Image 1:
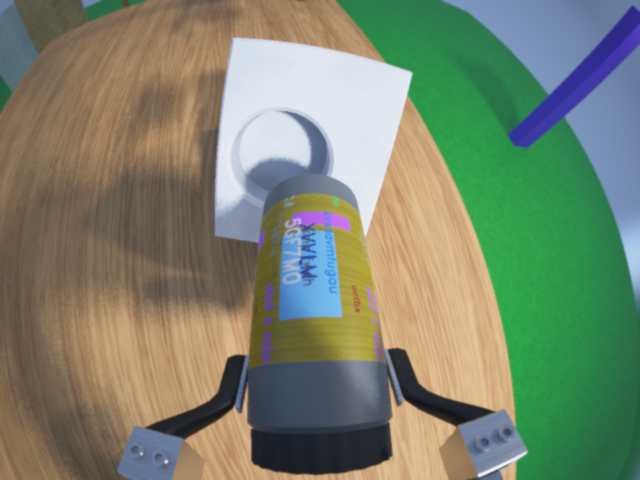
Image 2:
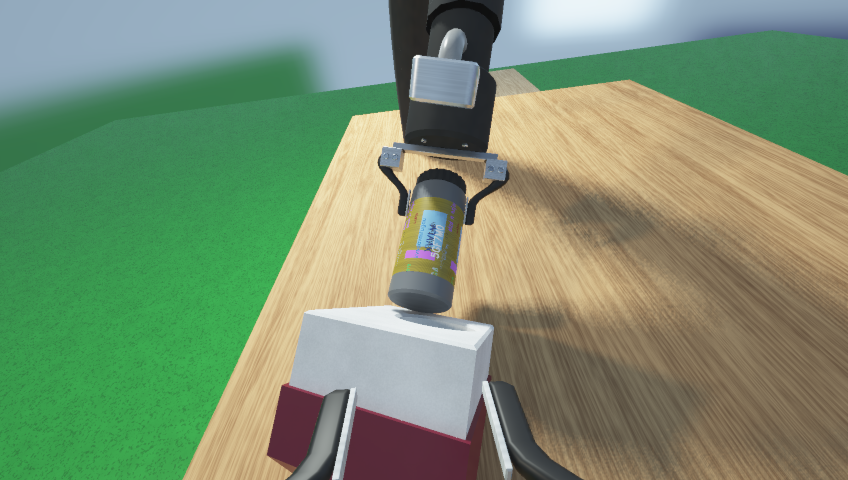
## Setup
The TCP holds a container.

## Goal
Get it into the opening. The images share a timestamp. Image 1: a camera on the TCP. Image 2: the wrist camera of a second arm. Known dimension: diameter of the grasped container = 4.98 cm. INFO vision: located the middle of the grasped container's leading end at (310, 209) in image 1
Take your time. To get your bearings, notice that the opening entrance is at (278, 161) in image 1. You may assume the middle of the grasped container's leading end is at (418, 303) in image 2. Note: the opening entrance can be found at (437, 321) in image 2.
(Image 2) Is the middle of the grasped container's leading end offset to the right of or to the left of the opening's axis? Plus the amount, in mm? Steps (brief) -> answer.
Leading end at (418, 303), opening at (437, 321)
Gap along the axis ≈ 8.2 mm
Pushed straight in, it lands at (417, 314)
Its miss has a component of 20.6 px to the left
Scale that way ≈ 1.4 px/mm
Offset = 20.6 / 1.4 = 14.7 mm
Answer: left, 14.7 mm

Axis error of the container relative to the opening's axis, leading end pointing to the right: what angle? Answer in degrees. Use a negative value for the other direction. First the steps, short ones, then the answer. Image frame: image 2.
Leading end at (418, 303)
50 mm back along its center line: (429, 246)
If it were straight, that would be at (429, 239)
The difference has a component of 1.2 px to the right
At about 1.23 px/mm, that's 1.2 / 1.23 = 1.0 mm
Its back end leans asin(1.0 / 50) = 1° that way, so its leading end points to the left
Answer: -1

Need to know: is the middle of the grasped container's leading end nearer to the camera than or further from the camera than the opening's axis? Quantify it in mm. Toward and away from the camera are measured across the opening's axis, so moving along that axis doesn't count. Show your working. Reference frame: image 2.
Image 2: leading end at (418, 303), opening at (437, 321)
Image 1: leading end at (310, 209), opening at (278, 161)
Let g be the gap along the axis, d the offset away from image 2's camera, and s the offset to the right in image 2
s ≈ -14.7 mm
In image 2 it looks 10.9 mm out along the axis: 0.99 g + 0.11 d = 10.9
In image 1 it looks 16.5 mm out along the axis: 0.26 g + 0.84 d + 0.48 s = 16.5
Solving: g = 8.2 mm, d = 25.5 mm
Answer: further, 25.5 mm

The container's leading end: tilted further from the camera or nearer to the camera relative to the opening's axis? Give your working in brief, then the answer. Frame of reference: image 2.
If it were straight, the container would be seen about 86° from end-on
It's seen about 107° from end-on
Its back end leans 107 - 86 = 21° further from the camera, so its leading end points nearer to the camera
Answer: nearer
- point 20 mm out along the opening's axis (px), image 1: (274, 172)
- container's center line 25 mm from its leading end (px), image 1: (312, 247)
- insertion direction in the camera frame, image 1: [-0.05, -0.52, 0.86]
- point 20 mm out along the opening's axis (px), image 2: (441, 291)
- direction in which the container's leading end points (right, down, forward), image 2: [-0.17, 0.86, -0.48]
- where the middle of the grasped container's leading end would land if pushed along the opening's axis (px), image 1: (310, 203)

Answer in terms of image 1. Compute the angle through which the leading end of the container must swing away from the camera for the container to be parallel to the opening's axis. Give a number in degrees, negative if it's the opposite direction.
20

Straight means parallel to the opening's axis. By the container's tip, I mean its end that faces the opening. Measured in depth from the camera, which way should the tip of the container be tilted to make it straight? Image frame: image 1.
Away from the camera
